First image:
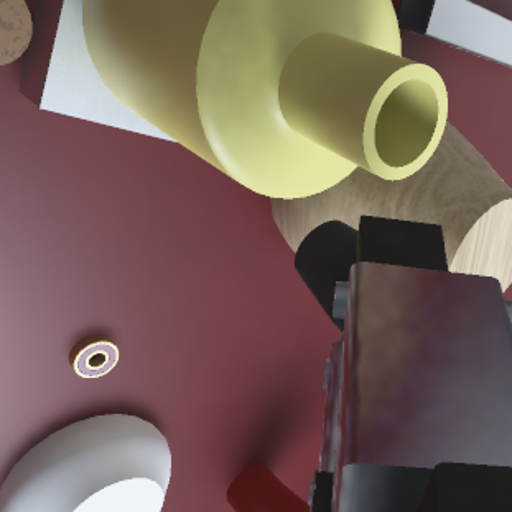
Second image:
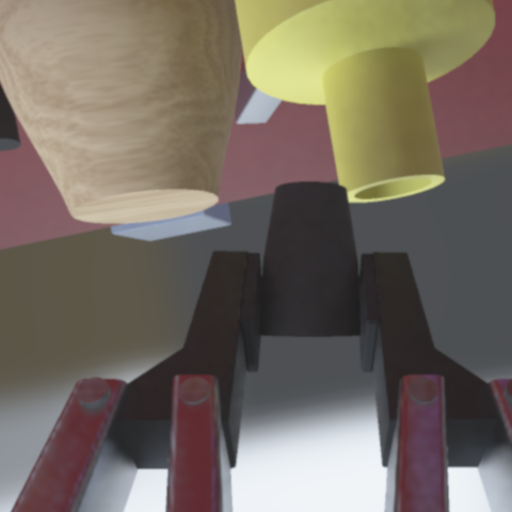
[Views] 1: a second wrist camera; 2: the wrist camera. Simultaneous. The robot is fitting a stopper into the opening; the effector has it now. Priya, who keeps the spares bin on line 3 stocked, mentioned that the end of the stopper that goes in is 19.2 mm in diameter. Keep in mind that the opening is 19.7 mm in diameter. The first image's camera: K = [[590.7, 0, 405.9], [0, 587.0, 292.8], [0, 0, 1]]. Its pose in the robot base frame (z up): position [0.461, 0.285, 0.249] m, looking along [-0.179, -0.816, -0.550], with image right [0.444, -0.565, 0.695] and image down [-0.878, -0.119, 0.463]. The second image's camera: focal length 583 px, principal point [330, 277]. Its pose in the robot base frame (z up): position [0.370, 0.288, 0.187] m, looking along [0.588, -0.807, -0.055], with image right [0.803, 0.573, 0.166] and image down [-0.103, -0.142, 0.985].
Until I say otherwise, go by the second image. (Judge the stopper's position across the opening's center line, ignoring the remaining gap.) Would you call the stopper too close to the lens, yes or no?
Yes
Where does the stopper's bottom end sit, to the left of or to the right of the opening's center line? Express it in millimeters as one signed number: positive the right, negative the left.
-18
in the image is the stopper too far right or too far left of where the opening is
too far left
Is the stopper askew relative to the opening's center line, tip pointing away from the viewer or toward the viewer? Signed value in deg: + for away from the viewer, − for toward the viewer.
1
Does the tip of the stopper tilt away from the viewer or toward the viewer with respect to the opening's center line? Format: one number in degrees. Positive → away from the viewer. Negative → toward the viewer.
1
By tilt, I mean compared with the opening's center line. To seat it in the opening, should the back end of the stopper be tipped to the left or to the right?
right
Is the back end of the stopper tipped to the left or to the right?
left
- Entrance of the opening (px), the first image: [407, 124]
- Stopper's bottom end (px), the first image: [322, 249]
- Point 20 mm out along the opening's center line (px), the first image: [476, 154]
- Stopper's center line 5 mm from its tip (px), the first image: [337, 262]
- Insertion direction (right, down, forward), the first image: [-0.70, -0.46, 0.55]
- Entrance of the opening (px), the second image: [392, 189]
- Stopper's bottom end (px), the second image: [311, 189]
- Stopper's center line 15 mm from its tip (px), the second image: [310, 262]
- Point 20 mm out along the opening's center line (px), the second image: [406, 268]
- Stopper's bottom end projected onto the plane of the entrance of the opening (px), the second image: [309, 178]
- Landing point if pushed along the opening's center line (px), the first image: [316, 244]
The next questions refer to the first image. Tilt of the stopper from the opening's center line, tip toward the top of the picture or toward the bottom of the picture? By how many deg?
8 degrees up
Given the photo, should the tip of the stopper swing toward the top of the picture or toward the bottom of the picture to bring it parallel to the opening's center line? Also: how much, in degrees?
8 degrees down
